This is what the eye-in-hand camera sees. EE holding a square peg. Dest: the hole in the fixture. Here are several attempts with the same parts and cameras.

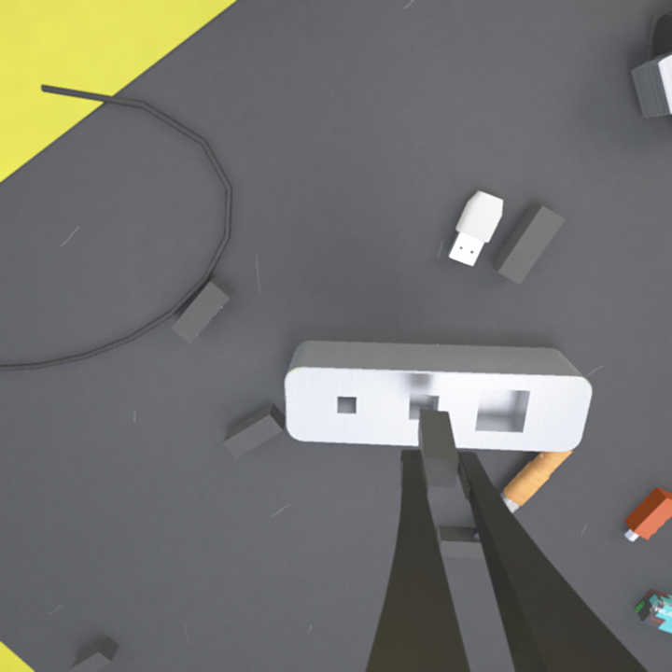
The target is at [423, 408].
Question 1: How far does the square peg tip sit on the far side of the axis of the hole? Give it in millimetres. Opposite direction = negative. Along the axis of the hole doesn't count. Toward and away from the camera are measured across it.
-4.6

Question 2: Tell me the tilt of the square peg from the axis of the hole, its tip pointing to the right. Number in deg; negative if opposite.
+3

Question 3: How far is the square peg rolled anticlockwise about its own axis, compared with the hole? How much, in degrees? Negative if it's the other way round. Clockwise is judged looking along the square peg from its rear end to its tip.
0

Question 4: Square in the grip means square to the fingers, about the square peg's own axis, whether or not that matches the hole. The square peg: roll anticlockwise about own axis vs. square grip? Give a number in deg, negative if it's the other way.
0

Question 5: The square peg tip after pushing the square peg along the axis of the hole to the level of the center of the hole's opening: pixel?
[427, 398]

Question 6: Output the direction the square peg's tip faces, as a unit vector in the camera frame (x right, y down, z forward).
[0.12, -0.37, 0.92]

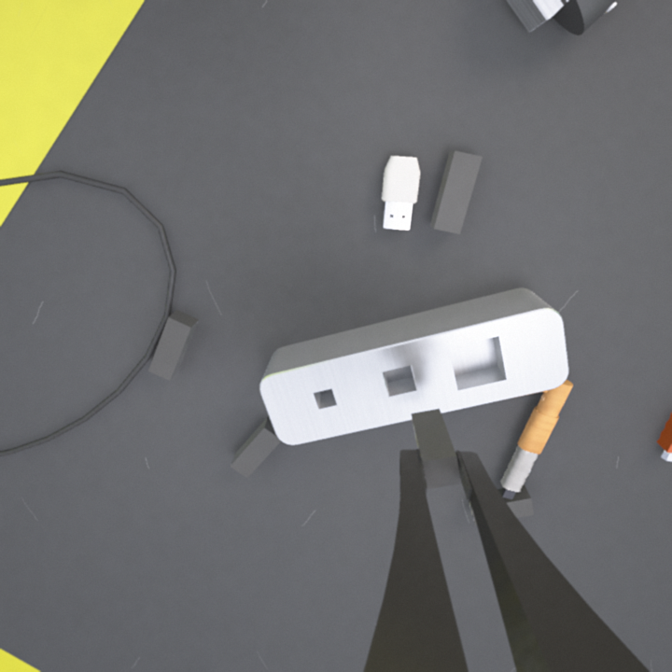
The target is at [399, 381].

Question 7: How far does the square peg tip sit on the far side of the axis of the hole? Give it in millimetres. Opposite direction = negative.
+9.8

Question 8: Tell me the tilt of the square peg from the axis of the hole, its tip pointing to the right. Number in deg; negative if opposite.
-1

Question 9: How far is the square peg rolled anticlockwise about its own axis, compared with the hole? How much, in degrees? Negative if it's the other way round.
-3

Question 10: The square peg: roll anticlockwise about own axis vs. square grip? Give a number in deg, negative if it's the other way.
+13

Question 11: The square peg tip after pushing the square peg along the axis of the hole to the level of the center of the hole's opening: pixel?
[420, 397]

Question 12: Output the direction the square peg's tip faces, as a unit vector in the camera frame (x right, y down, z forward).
[0.03, -0.36, 0.93]
